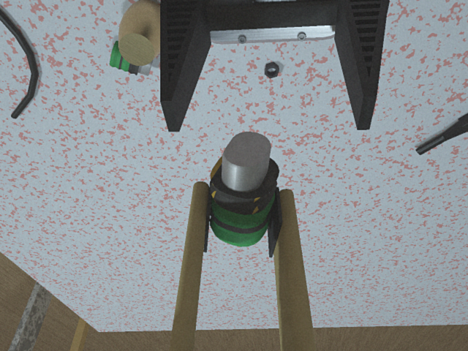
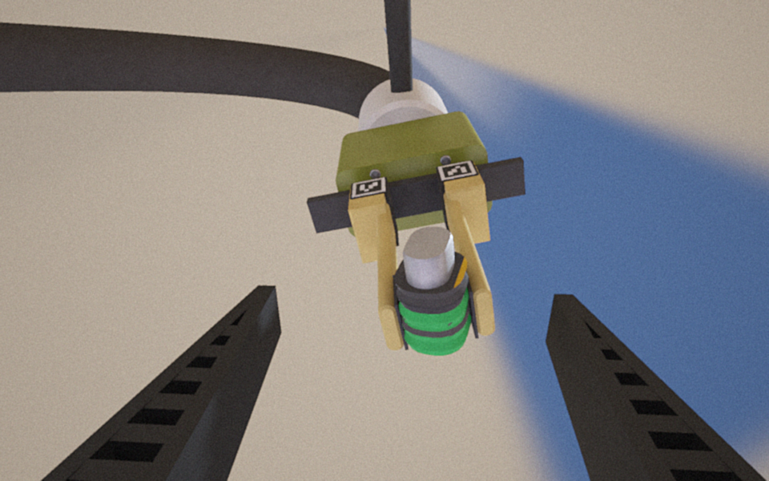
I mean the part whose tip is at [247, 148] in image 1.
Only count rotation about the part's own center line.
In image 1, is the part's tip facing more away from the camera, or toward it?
Toward
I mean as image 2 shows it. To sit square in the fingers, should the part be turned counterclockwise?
Yes
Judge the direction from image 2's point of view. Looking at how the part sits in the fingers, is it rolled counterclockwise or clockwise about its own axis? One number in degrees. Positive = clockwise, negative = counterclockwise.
20
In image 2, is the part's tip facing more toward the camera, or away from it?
Toward
